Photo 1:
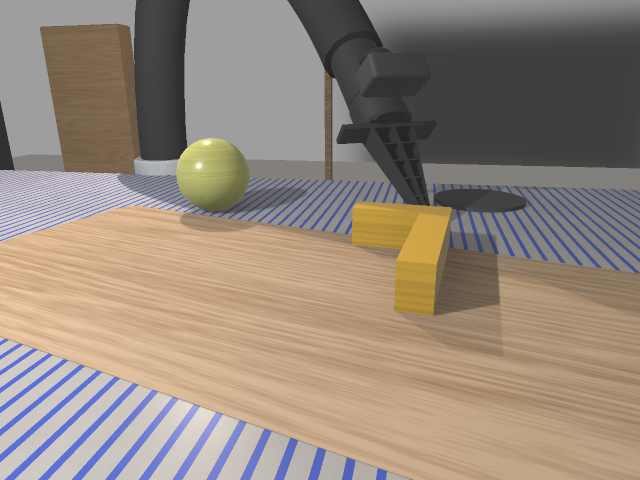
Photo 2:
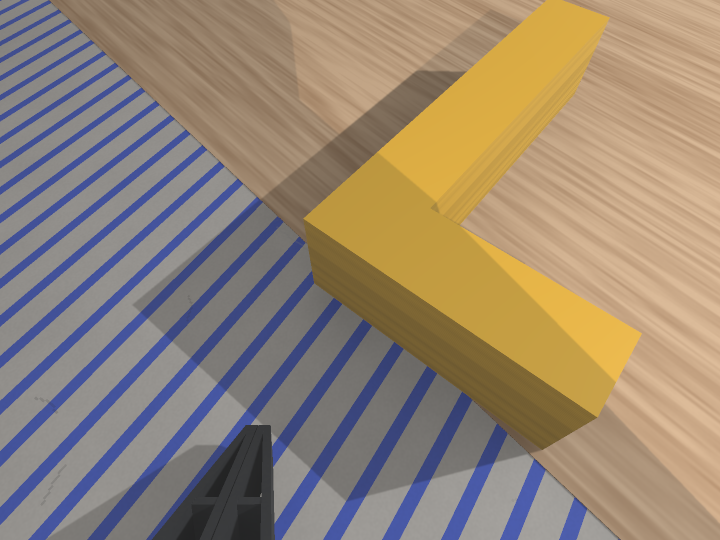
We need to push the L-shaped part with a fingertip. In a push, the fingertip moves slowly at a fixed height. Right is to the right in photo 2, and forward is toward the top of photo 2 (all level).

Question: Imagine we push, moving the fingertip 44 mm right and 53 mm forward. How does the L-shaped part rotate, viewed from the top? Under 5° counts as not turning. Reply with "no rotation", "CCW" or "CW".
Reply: no rotation
